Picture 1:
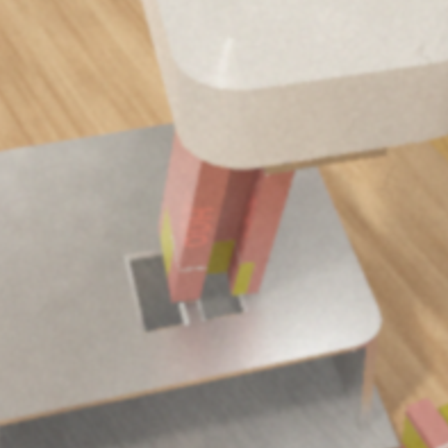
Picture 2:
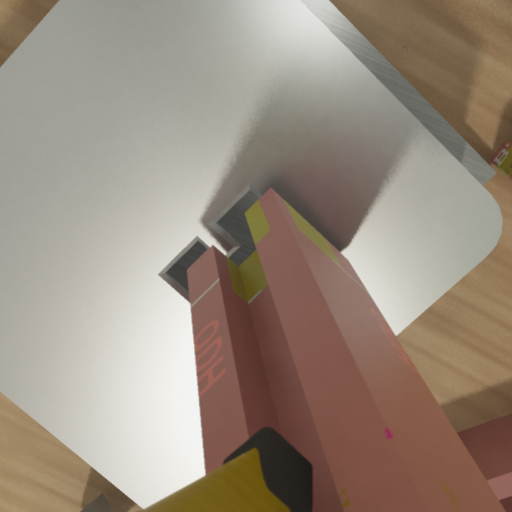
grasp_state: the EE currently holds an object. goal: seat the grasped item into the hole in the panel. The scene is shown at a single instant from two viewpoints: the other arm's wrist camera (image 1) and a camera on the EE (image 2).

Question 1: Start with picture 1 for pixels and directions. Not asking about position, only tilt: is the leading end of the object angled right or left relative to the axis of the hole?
Left

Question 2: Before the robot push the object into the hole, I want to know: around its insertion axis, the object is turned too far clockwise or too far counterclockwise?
Too far clockwise

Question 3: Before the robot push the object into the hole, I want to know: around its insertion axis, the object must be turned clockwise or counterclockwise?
Counterclockwise

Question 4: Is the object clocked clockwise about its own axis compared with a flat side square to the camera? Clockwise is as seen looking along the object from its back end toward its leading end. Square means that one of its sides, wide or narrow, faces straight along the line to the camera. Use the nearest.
No

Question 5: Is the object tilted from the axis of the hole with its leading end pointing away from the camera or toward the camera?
Away

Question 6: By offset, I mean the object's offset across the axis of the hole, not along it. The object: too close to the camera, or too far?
Too far

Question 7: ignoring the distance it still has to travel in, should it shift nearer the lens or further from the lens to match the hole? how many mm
nearer the lens, 1.7 mm

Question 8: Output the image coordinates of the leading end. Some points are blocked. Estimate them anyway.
(207, 261)

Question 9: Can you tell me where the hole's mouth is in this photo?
(184, 283)

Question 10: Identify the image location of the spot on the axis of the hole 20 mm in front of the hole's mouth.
(181, 231)

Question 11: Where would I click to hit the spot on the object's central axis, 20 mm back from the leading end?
(217, 218)

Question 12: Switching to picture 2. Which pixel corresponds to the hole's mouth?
(251, 274)

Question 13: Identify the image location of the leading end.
(269, 263)

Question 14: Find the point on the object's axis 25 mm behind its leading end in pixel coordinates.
(292, 327)

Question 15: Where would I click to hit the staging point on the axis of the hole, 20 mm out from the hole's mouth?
(241, 318)

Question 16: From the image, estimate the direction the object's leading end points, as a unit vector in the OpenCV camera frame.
[-0.20, -0.28, 0.94]

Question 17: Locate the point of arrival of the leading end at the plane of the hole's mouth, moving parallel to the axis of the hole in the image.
(271, 252)

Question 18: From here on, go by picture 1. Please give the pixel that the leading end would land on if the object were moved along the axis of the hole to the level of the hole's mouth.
(208, 276)
